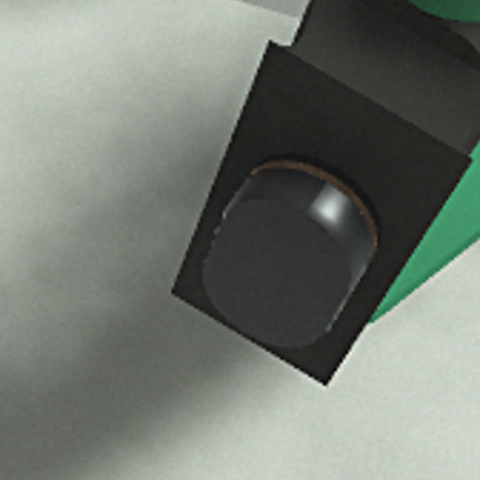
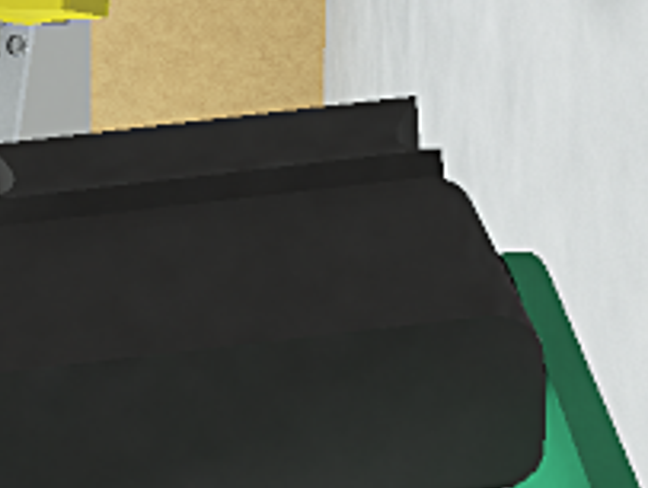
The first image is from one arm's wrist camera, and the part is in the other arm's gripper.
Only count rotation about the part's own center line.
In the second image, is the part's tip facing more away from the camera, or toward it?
away
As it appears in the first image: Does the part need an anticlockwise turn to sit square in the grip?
yes
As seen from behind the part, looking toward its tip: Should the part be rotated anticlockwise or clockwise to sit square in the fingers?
clockwise
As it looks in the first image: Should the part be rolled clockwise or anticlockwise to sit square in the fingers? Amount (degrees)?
anticlockwise, 6°
